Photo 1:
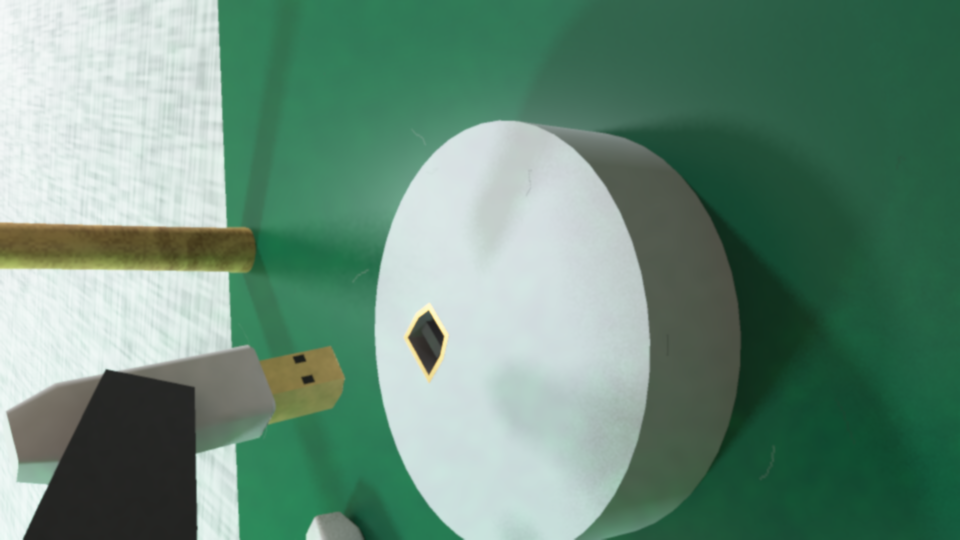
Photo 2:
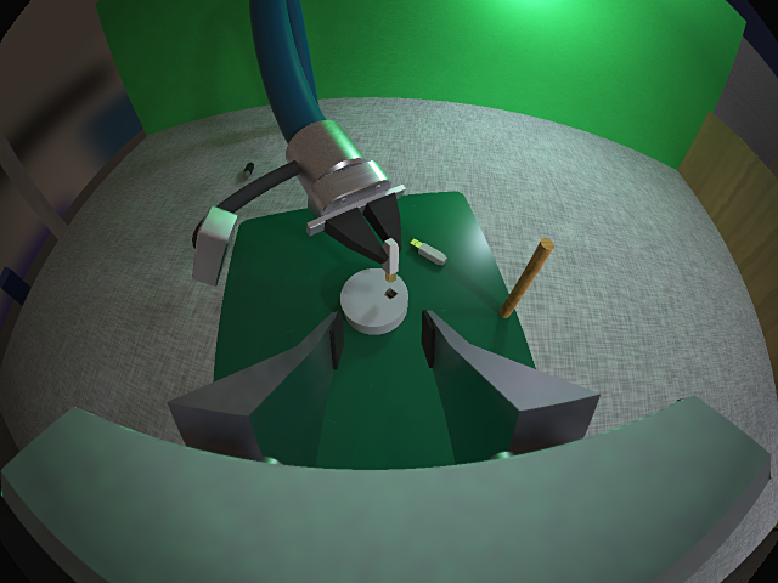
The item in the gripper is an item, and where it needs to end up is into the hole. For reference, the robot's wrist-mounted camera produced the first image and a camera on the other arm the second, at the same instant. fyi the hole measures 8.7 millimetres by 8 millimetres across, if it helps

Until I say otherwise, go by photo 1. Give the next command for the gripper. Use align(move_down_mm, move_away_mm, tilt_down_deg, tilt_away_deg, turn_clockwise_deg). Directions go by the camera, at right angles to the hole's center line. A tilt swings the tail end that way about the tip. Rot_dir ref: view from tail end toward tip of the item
align(-4.4, -0.5, -8, -3, -12)
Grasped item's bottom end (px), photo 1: [331, 373]
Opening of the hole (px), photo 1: [427, 339]
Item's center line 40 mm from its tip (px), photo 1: [46, 438]
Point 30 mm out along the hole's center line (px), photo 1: [254, 348]
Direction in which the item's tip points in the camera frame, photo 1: [0.80, -0.14, 0.58]
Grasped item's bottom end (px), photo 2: [390, 279]
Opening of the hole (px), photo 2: [390, 293]
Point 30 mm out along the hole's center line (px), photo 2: [390, 275]
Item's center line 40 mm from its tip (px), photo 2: [390, 245]
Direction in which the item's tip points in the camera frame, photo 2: [0.00, 0.64, 0.77]
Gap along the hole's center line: 18 mm
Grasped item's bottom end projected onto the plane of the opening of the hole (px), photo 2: [390, 289]
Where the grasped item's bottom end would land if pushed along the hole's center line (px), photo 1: [427, 366]
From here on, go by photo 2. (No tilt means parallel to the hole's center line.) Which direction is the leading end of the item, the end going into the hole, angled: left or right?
left
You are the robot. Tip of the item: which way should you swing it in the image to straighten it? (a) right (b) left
a
